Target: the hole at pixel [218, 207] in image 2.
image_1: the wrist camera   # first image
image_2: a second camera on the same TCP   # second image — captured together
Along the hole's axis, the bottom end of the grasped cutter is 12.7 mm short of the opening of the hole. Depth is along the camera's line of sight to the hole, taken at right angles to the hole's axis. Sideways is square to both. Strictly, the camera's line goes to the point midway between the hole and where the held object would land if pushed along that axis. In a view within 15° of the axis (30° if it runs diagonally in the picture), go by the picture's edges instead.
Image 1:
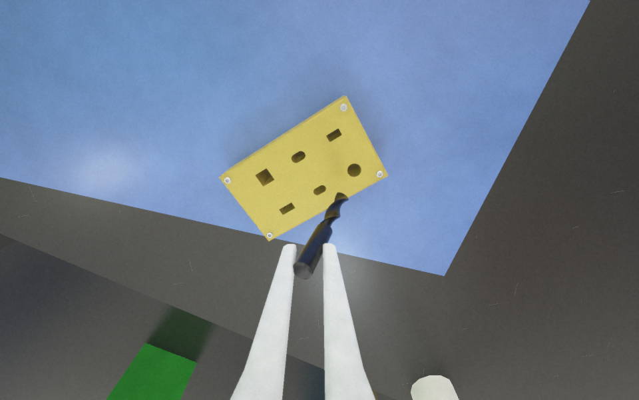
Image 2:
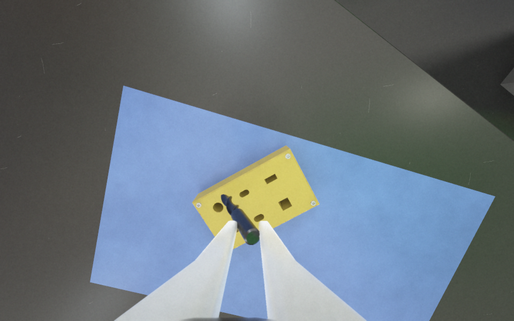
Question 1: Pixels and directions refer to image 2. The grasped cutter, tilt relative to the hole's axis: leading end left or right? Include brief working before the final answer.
Leading end at (225, 197)
50 mm back along its center line: (238, 215)
If it were straight, that would be at (217, 221)
The difference has a component of 17.5 px right
At about 1.34 px/mm, that's 17.5 / 1.34 = 13.1 mm
Its rear end leans asin(13.1 / 50) = 15° that way, so its leading end points left
Answer: Left
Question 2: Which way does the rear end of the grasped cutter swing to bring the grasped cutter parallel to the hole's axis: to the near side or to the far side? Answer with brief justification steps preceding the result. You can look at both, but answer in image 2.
Leading end at (225, 197)
50 mm back along its center line: (238, 215)
If it were straight, that would be at (217, 221)
The difference has a component of 10.6 px to the near side
At about 1.25 px/mm, that's 10.6 / 1.25 = 8.5 mm
Its rear end leans asin(8.5 / 50) = 10° that way, so its leading end points to the far side
Answer: Far side
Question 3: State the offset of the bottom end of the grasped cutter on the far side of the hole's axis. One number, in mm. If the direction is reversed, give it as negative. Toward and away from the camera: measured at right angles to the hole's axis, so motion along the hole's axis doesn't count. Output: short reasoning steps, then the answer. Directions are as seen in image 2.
Image 2: leading end at (225, 197), hole at (218, 207)
Image 1: leading end at (342, 196), hole at (354, 170)
Let g be the gap along the axis, d the offset away from image 2's camera, and s the offset to the right in image 2
s ≈ 3.6 mm
In image 2 it looks -11.6 mm out along the axis: 0.42 g + 0.91 d - 0.02 s = -11.6
In image 1 it looks 14.5 mm out along the axis: 0.3 g - 0.7 d - 0.65 s = 14.5
Solving: g = 12.8 mm, d = -18.6 mm
Answer: -18.6
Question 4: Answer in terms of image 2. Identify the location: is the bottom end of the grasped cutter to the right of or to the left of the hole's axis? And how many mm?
Right, 3.6 mm
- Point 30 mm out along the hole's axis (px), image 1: (359, 182)
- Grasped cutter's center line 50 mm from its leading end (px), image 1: (323, 231)
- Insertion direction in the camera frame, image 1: [0.00, -0.38, 0.93]
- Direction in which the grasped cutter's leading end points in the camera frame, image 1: [0.31, -0.43, 0.85]
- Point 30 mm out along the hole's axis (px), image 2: (212, 221)
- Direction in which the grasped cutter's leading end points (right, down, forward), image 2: [-0.32, -0.12, 0.94]
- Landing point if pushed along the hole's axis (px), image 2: (227, 192)
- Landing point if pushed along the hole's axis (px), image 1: (341, 190)
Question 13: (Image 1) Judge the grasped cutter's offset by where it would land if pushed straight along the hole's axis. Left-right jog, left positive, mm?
-14.0 mm
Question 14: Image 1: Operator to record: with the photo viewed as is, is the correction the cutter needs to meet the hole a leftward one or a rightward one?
Rightward
